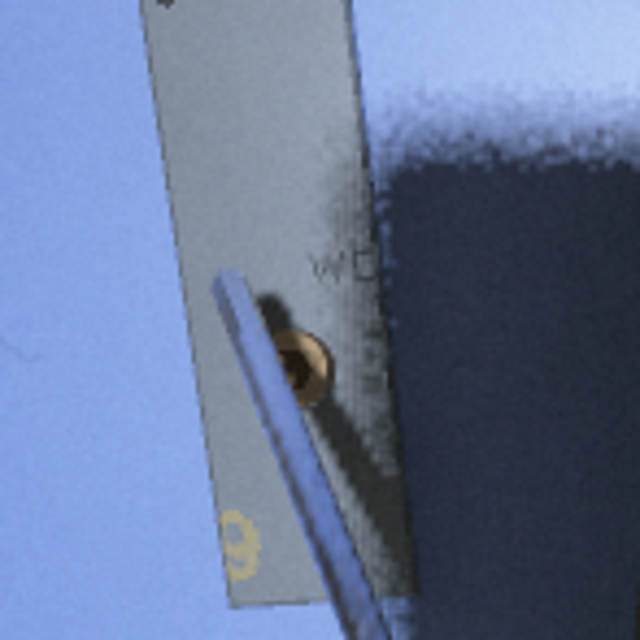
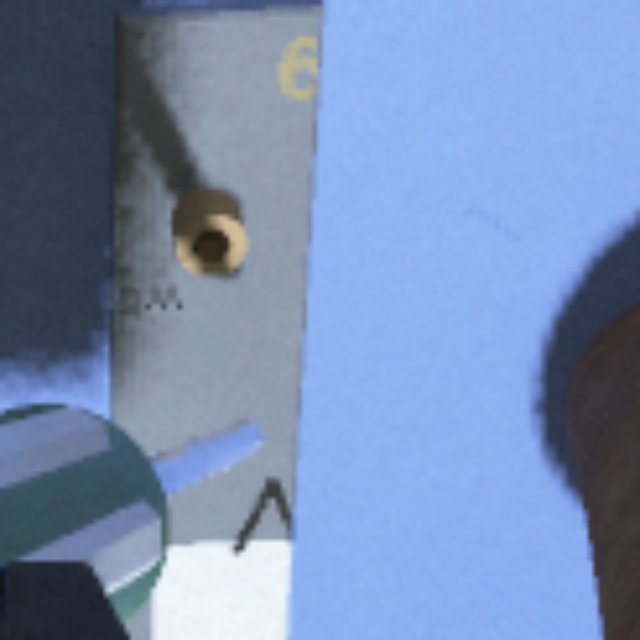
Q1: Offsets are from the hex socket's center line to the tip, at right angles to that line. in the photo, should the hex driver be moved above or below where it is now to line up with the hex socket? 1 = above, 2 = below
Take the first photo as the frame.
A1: 2

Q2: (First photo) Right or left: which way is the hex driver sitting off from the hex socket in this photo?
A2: left

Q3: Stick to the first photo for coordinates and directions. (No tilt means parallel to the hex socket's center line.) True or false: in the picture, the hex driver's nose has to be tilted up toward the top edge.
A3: False

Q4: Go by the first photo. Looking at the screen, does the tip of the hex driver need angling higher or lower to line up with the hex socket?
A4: Lower

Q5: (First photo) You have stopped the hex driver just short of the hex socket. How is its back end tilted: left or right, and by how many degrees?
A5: Right, 18°

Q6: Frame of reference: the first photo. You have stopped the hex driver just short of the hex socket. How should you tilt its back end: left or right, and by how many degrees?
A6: Left, 18°

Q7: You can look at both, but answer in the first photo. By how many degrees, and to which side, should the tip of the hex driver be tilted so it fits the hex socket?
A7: 18° to the right
